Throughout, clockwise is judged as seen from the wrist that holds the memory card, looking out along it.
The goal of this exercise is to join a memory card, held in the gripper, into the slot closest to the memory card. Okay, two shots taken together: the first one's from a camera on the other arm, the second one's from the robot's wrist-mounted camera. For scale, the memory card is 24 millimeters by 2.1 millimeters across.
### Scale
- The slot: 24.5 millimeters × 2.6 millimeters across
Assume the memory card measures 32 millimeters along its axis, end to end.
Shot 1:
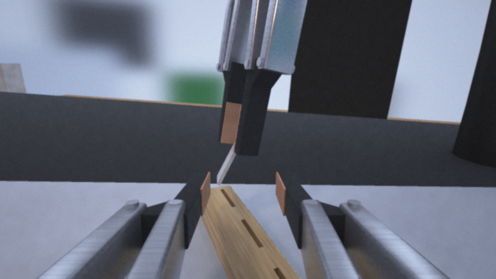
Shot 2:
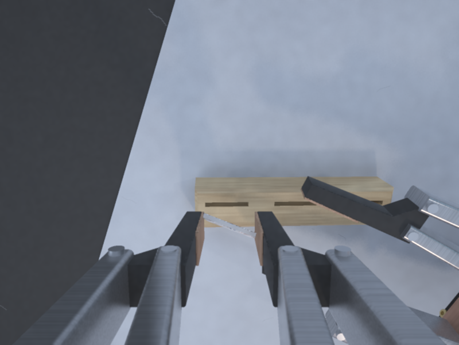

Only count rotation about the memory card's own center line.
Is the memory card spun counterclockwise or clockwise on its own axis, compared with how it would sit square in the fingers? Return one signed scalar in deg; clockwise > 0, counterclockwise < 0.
21
